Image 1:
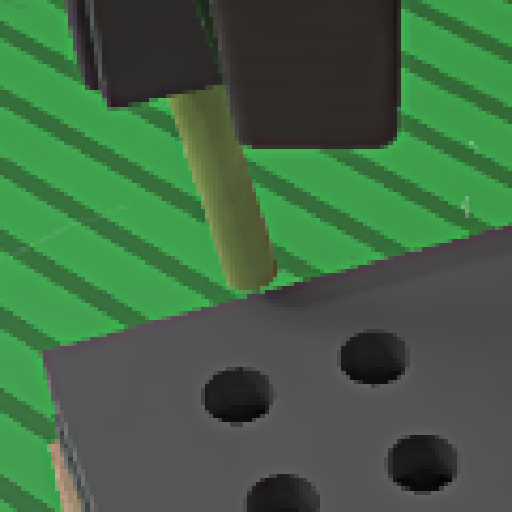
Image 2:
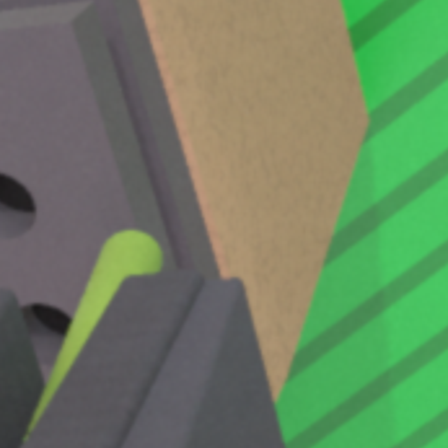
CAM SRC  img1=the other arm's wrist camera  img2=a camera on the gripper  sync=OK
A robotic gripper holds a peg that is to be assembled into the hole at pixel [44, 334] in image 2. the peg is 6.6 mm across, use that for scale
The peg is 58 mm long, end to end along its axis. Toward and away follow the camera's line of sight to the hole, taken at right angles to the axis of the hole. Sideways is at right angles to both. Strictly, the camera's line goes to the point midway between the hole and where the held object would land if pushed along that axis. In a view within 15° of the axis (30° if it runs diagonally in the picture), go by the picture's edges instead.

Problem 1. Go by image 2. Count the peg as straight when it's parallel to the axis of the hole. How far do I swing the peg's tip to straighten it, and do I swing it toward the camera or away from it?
14.7°, toward the camera
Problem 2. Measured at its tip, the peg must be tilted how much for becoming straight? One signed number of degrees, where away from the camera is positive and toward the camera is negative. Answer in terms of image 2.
-14.7°
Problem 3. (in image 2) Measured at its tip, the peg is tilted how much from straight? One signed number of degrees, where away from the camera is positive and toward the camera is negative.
+14.7°
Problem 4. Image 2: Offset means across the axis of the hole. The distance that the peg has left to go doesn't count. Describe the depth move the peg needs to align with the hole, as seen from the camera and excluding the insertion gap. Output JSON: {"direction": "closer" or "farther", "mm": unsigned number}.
{"direction": "farther", "mm": 18}
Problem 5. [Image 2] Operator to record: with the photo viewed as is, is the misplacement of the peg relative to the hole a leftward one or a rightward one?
Rightward
